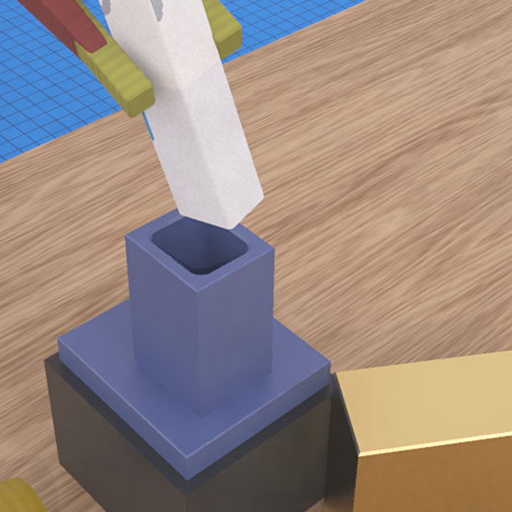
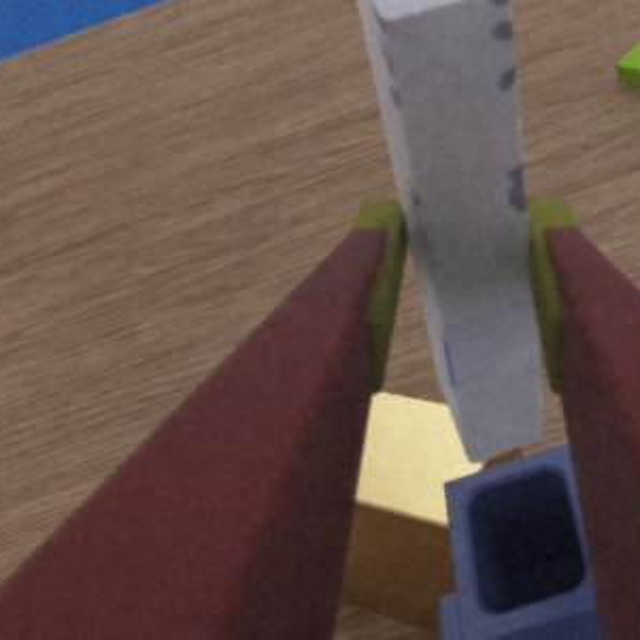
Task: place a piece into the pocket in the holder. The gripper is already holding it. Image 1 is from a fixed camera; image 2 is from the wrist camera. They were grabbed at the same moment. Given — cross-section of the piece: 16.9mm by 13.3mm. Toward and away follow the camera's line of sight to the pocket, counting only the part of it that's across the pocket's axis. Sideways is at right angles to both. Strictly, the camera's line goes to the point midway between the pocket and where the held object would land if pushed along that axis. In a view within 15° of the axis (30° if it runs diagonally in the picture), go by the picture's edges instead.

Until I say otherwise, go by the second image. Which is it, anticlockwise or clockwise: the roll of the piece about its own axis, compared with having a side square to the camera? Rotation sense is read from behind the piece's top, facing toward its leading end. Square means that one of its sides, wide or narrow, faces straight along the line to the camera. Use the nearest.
Anticlockwise

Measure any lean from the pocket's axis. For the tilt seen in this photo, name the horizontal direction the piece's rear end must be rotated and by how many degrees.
Left, 8°

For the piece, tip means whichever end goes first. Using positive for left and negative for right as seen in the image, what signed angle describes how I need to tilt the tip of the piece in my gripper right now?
-8°

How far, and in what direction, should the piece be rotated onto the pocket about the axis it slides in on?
10 degrees clockwise

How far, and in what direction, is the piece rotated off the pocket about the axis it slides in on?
10 degrees counterclockwise

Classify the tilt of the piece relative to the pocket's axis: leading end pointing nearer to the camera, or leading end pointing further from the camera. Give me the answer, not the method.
Further

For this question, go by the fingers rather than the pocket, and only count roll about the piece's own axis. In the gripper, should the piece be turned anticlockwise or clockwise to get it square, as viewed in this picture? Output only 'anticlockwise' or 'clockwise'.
clockwise

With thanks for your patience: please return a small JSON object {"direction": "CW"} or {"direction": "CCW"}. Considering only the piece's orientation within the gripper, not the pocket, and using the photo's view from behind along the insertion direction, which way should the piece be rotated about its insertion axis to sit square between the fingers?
{"direction": "CW"}

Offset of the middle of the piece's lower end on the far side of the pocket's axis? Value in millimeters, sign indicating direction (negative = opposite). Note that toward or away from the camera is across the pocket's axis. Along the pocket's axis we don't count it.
10.4
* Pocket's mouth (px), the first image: (199, 240)
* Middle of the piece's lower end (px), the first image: (221, 204)
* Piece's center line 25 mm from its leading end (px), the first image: (191, 117)
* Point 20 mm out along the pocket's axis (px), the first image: (197, 176)
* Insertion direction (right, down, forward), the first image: [-0.04, 0.78, 0.62]
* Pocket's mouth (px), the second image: (522, 535)
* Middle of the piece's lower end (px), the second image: (489, 405)
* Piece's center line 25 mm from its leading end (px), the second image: (476, 316)
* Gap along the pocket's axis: 18.8 mm
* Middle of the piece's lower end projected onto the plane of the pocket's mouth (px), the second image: (521, 472)
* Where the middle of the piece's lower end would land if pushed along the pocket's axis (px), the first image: (222, 265)

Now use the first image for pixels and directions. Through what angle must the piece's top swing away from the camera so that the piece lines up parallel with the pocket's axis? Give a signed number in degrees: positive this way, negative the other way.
-1
